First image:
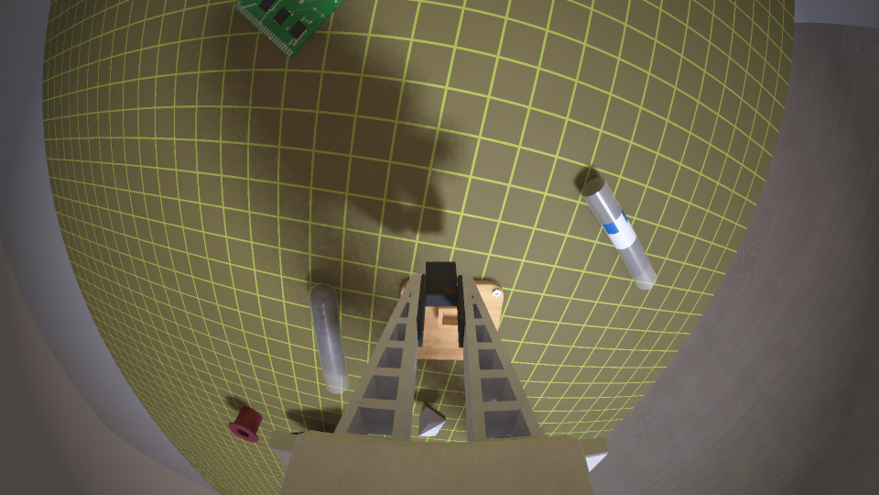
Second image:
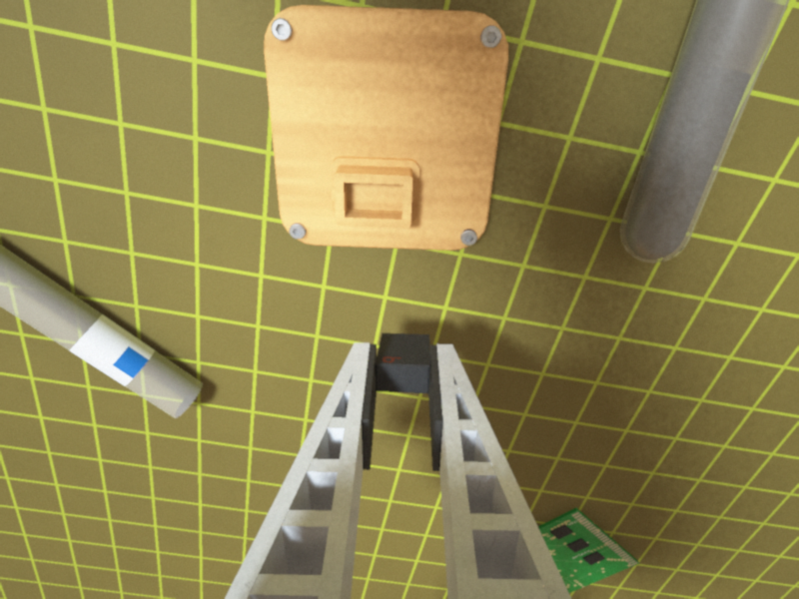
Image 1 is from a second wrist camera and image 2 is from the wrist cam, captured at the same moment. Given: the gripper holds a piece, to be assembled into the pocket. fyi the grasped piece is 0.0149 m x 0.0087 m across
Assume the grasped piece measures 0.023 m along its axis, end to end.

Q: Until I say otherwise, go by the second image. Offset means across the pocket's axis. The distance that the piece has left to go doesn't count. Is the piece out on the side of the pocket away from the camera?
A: Yes
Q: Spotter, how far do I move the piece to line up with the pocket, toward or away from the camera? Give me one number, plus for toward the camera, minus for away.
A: +43 mm
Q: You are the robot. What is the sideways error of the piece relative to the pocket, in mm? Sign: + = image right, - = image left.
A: +13 mm
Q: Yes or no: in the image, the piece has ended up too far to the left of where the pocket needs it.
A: No
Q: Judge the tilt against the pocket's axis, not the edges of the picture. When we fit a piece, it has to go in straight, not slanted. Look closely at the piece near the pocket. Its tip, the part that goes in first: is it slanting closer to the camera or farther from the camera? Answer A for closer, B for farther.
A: B
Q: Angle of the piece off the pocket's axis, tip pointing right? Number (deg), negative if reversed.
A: 3
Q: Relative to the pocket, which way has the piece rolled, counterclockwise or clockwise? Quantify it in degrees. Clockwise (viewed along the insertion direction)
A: counterclockwise, 1 deg
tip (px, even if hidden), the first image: [440, 267]
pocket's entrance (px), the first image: [456, 318]
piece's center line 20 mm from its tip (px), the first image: [441, 296]
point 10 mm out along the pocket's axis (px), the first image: [456, 329]
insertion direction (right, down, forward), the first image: [0.01, -0.45, 0.89]
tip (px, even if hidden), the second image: [405, 345]
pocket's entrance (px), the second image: [373, 201]
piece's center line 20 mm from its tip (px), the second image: [402, 375]
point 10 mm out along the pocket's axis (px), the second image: [371, 215]
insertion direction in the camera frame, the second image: [0.02, -0.53, 0.85]
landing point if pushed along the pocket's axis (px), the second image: [405, 325]
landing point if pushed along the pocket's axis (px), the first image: [440, 256]
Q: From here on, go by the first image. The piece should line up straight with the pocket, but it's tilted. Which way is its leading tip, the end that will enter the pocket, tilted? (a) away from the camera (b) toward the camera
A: b
